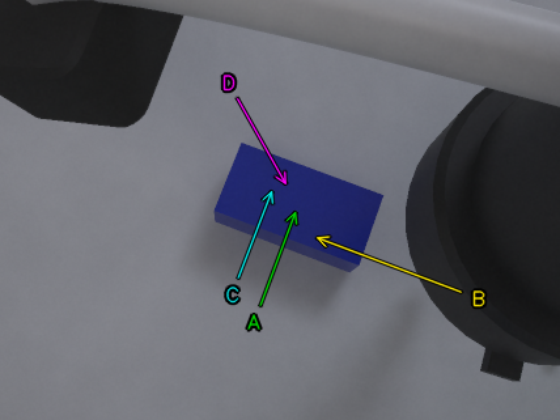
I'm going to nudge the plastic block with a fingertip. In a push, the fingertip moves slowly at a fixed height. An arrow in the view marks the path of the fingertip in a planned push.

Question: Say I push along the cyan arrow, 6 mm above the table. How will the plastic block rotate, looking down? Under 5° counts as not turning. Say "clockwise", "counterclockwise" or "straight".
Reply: clockwise

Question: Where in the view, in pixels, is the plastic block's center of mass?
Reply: (296, 208)

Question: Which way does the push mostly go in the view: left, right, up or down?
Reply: up

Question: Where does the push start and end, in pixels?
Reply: From (238, 278) to (271, 191)
